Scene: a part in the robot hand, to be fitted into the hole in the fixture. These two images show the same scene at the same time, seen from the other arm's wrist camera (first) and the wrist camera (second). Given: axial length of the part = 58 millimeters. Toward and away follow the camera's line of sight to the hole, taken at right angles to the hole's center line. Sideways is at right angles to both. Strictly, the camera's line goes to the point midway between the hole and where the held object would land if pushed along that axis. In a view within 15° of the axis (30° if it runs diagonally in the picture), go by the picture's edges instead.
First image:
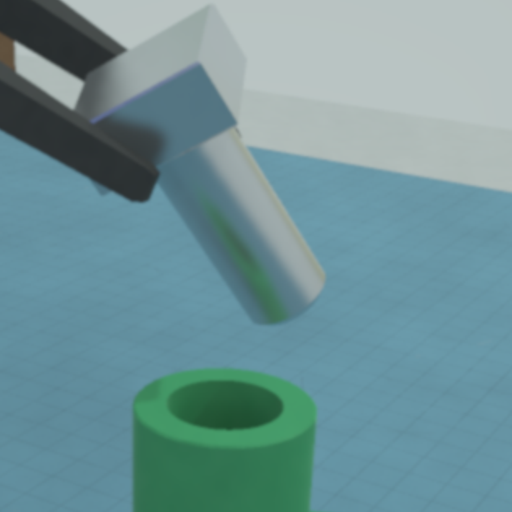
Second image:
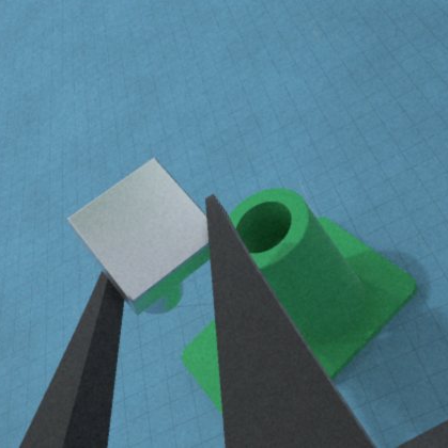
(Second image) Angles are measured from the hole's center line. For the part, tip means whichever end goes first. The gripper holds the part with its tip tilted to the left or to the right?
The tip is tilted to the left.
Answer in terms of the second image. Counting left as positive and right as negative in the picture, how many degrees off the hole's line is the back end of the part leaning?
-14°
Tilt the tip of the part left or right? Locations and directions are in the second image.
Right
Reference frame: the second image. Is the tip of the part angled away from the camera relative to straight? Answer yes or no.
yes
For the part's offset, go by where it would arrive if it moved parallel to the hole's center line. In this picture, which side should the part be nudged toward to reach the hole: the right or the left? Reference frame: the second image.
It should be nudged toward the right.
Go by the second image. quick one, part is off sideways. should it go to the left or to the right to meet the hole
to the right
